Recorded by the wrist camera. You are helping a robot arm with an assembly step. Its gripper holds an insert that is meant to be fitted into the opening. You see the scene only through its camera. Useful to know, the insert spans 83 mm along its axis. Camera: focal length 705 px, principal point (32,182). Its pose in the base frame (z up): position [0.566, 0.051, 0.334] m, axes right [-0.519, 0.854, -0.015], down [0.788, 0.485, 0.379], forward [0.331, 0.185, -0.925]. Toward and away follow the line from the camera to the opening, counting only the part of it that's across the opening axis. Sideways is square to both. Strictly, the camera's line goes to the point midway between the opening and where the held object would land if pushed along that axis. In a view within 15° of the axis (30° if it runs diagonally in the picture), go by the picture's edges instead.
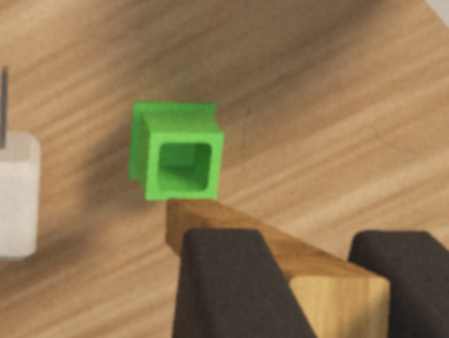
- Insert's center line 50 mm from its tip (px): (252,266)

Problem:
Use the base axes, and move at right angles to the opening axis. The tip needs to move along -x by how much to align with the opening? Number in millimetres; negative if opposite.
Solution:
7.9

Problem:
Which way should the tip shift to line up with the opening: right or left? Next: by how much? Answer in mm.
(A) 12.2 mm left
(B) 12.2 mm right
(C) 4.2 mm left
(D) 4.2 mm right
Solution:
D

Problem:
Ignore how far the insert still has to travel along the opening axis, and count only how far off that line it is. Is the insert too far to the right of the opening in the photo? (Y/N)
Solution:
N
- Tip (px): (189,221)
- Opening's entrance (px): (184,167)

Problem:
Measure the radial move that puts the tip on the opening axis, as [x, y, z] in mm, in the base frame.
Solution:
[-7.9, -4.9, 0.0]

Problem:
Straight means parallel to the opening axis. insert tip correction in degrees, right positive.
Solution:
7

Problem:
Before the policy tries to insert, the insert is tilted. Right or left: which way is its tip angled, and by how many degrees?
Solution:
Left, 7 degrees
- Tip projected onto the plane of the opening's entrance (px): (181,203)

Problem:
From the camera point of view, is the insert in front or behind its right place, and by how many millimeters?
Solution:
Behind, 8.3 mm

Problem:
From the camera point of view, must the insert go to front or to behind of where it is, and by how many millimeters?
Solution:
To front, 8.3 mm

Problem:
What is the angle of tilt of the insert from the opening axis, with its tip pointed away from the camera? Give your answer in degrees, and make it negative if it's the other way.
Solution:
16

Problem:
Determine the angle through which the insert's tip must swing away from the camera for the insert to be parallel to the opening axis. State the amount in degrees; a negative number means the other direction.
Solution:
-16
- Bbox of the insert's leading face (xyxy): [164, 197, 214, 246]
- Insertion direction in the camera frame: [0.01, -0.38, 0.93]
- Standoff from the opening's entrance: 10.6 mm
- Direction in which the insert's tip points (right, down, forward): [0.02, -0.08, 1.00]

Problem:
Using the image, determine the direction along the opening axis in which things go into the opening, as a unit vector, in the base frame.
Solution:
[0.00, 0.00, -1.00]
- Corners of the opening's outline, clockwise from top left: (159,141), (213,142), (207,191), (155,191)
